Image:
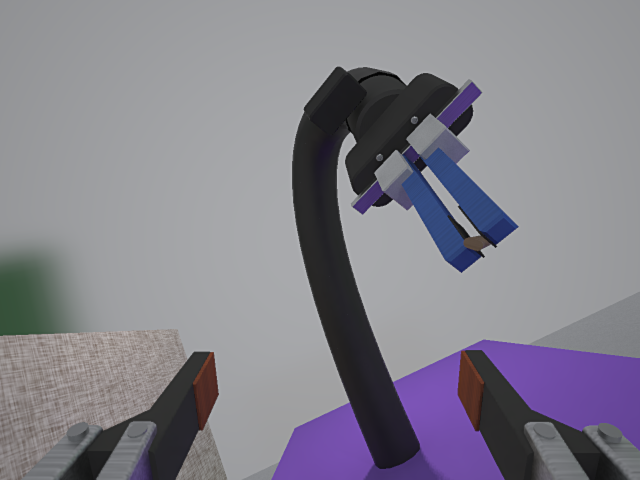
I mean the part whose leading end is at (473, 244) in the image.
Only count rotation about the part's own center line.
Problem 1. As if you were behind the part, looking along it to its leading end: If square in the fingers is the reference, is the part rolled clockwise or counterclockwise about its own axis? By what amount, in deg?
Clockwise, 30°

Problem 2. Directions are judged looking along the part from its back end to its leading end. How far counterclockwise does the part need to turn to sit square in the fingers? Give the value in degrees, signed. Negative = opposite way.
30
